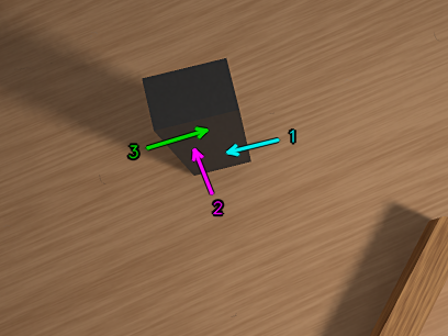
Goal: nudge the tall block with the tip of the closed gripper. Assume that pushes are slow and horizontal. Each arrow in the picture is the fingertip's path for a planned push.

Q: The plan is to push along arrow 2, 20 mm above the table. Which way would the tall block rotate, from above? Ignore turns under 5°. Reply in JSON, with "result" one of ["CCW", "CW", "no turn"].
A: {"result": "CW"}
